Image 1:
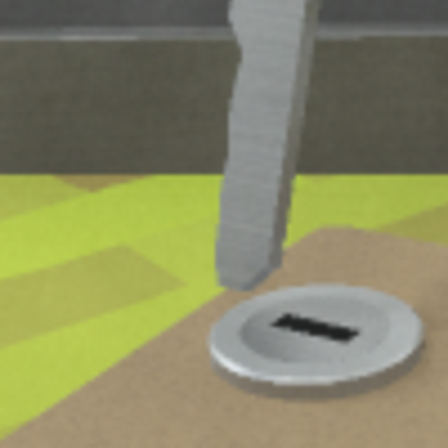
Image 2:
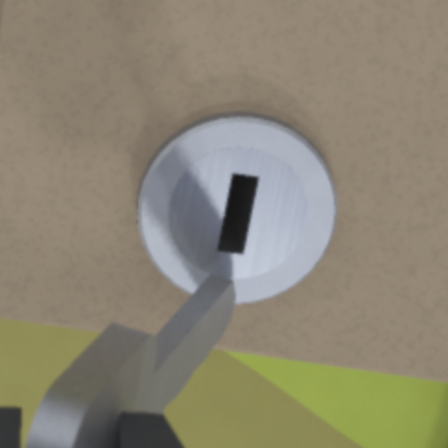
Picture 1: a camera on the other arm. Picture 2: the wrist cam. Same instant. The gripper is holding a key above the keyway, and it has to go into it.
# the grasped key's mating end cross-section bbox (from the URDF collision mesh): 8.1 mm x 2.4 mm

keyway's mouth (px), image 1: (315, 328)
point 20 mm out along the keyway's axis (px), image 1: (300, 120)

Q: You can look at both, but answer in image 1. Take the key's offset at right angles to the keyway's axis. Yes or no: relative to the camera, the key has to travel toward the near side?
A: Yes

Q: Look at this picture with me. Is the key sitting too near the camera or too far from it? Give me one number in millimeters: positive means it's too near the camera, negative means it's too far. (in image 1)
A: -5.4 mm
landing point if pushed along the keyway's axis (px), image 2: (220, 294)
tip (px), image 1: (235, 288)
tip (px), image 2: (222, 304)
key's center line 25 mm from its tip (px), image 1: (272, 16)
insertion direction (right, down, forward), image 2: [0.01, -0.29, 0.96]

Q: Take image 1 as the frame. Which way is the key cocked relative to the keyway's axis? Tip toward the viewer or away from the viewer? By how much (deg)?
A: toward, 17 deg

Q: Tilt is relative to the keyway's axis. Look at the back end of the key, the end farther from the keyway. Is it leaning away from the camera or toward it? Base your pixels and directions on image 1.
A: Away
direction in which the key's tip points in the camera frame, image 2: [0.37, -0.20, 0.91]

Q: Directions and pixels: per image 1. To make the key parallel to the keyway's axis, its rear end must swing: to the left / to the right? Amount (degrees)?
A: left, 13 deg

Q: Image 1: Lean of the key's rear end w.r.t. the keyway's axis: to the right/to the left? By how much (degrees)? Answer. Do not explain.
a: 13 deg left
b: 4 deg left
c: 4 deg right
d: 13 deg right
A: d
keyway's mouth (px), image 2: (237, 213)
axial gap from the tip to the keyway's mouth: 2.3 mm
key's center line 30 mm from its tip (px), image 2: (125, 421)
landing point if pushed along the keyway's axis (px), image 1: (237, 310)
